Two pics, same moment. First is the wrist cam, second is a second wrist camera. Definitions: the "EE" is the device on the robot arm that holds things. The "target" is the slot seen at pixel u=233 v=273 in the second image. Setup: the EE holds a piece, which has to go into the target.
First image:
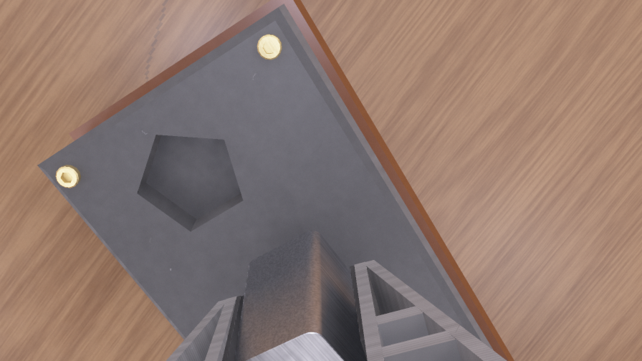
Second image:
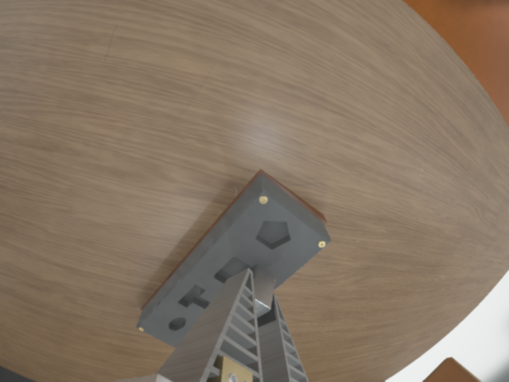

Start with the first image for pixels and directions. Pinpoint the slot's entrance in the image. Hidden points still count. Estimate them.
(295, 322)
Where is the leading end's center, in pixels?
(312, 284)
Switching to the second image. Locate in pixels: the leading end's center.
(255, 279)
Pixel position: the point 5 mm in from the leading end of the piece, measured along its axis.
(254, 284)
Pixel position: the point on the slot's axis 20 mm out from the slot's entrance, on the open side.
(231, 293)
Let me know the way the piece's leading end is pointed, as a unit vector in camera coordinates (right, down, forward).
[0.18, -0.45, 0.88]
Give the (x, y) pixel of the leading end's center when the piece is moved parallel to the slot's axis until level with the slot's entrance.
(255, 272)
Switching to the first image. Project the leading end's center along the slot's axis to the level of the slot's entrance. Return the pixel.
(312, 267)
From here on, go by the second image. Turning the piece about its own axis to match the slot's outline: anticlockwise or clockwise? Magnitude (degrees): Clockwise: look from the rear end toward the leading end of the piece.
1° clockwise
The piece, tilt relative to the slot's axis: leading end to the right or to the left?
Right
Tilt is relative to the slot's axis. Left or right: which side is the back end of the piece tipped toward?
Left
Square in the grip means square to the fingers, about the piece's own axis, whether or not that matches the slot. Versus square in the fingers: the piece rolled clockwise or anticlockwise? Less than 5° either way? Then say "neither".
Anticlockwise
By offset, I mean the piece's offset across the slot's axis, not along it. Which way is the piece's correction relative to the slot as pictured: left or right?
Left
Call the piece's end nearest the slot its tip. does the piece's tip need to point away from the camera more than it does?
yes
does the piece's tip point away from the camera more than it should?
no
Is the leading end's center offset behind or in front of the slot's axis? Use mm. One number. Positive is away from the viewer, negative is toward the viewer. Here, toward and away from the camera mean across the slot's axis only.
-2.0
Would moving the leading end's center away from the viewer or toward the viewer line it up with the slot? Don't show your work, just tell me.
Away
